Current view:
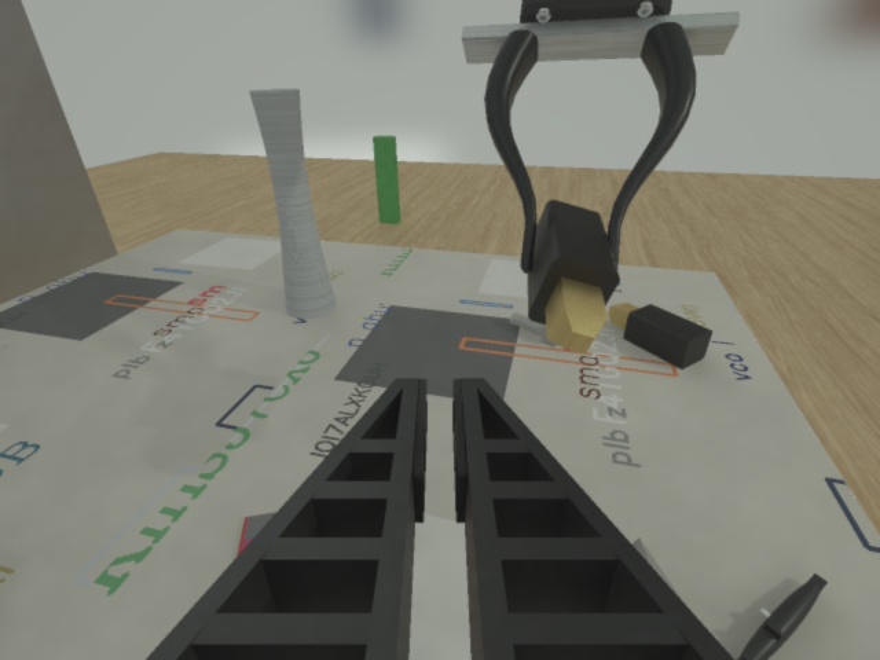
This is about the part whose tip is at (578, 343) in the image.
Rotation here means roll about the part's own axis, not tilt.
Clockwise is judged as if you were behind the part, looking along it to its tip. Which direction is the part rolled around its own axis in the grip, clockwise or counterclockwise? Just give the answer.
Counterclockwise
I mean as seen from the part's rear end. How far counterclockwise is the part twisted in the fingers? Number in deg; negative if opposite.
+18
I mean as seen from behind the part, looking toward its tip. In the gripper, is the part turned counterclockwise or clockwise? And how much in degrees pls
18° counterclockwise
